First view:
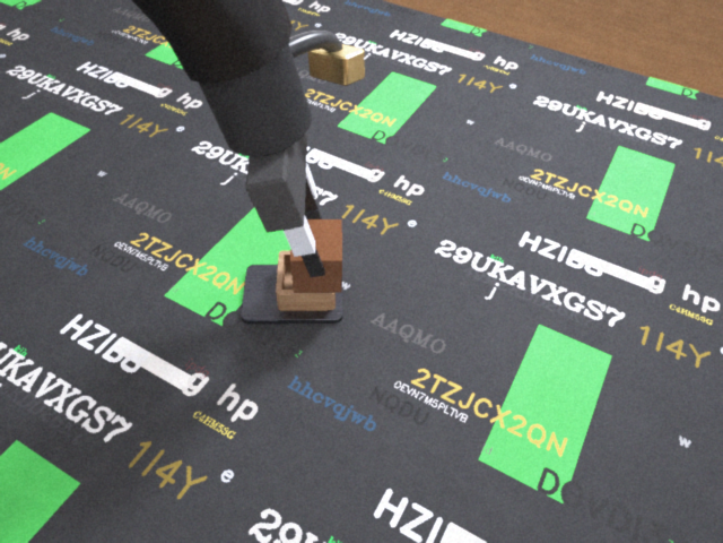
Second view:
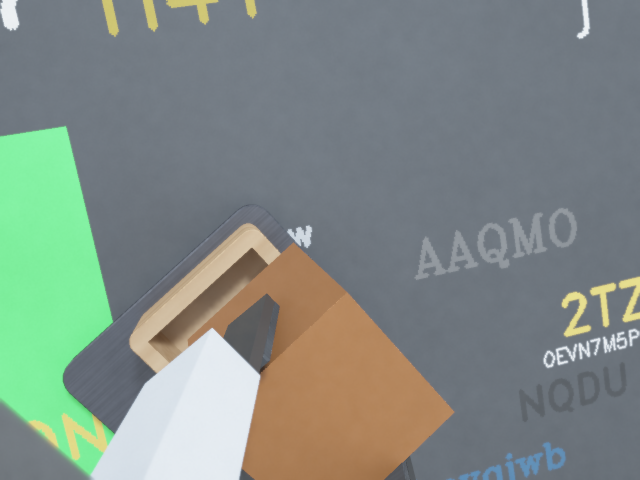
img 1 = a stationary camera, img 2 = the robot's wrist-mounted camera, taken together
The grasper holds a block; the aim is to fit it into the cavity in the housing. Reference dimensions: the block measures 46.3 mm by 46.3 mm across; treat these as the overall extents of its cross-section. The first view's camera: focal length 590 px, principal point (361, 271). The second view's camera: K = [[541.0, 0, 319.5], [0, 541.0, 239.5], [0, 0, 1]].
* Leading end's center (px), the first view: (317, 272)
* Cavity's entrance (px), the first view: (306, 271)
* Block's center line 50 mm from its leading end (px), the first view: (316, 242)
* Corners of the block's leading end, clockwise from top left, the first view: (295, 253), (340, 253), (341, 292), (293, 292)
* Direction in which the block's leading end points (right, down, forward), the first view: [-0.04, 0.55, 0.84]
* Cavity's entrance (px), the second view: (247, 342)
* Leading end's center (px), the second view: (286, 336)
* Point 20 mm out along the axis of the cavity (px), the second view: (251, 361)
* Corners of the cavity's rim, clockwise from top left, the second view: (147, 342), (252, 247), (341, 342), (243, 434)
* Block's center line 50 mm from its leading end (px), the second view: (329, 410)
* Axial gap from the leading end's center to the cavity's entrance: 5.5 mm
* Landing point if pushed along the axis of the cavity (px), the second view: (284, 332)
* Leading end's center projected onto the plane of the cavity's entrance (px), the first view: (317, 276)
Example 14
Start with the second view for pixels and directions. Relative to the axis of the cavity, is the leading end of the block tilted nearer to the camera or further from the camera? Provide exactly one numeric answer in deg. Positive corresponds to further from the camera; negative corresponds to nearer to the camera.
-7
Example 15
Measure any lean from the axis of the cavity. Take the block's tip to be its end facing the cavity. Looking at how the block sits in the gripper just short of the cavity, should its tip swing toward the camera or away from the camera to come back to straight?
Its tip should swing 7° away from the camera.
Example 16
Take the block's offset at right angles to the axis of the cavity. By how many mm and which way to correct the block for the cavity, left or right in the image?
13.2 mm left
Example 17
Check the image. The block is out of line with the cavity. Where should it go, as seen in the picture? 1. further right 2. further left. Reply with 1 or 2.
2
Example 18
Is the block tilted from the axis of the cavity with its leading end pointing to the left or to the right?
Left
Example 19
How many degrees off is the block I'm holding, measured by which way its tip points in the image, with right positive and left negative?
-4°
